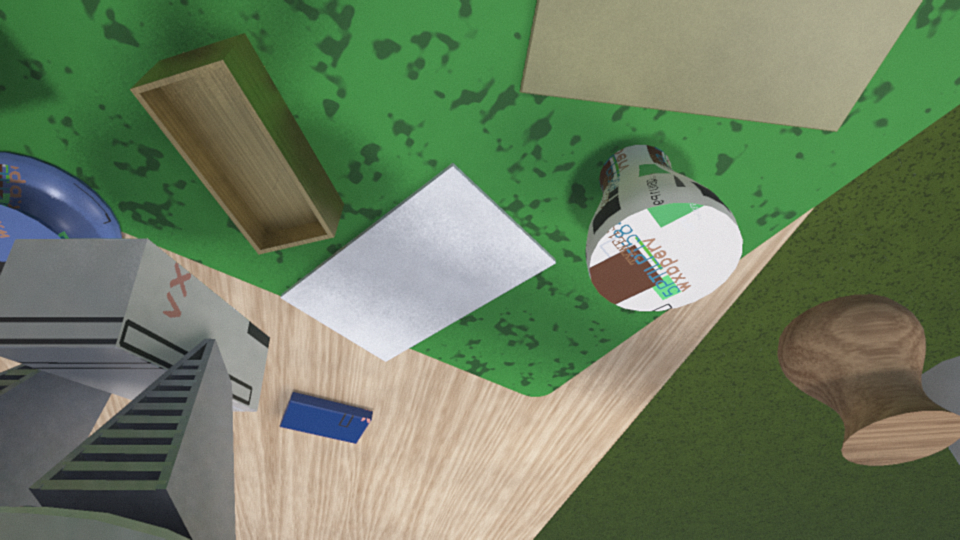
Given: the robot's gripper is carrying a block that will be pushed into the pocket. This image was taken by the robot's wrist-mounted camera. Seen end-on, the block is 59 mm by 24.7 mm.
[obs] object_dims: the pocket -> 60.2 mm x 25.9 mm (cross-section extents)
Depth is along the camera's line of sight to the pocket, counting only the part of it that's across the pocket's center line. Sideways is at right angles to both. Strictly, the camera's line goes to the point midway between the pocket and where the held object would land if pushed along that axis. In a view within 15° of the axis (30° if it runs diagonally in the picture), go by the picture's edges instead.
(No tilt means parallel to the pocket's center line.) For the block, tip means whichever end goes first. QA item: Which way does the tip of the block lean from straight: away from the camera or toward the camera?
The tip leans 17° toward the camera.
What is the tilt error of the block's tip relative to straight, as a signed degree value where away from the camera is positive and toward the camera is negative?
-17°
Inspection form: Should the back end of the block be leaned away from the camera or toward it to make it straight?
The back end should be leaned 17° toward the camera.
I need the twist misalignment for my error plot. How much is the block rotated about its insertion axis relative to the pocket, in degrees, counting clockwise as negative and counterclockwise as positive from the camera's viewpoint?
-15°
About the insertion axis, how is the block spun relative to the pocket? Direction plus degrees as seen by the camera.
CW 15°
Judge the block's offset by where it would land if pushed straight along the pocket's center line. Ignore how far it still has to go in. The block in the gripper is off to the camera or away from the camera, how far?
To the camera, 2.0 mm.
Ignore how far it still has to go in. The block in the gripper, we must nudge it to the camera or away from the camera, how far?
Away from the camera, 2.0 mm.
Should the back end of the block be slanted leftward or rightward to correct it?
It should be slanted leftward.
